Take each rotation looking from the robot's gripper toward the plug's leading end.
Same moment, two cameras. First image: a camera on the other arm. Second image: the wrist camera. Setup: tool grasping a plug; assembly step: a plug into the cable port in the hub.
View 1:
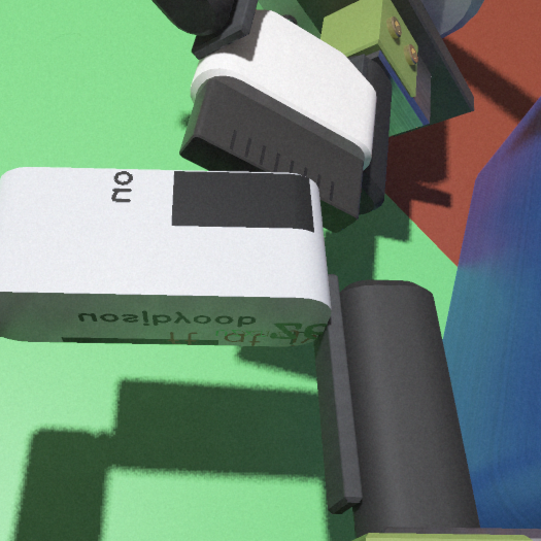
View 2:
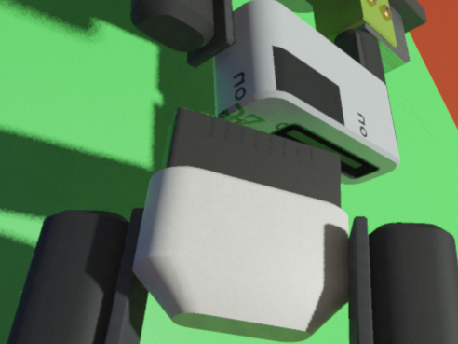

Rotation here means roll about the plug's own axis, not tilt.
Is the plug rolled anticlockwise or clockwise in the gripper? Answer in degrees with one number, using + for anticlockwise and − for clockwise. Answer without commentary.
-23.4
